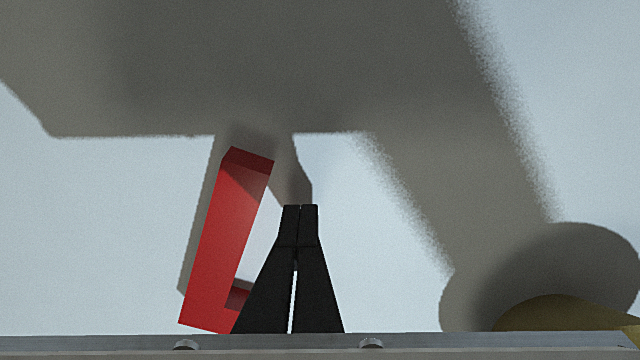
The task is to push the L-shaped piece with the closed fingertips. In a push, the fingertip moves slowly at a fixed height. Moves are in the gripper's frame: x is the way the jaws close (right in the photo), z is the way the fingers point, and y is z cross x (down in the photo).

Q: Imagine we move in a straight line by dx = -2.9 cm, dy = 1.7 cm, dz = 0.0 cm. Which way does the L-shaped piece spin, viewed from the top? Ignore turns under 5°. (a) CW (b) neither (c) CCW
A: c
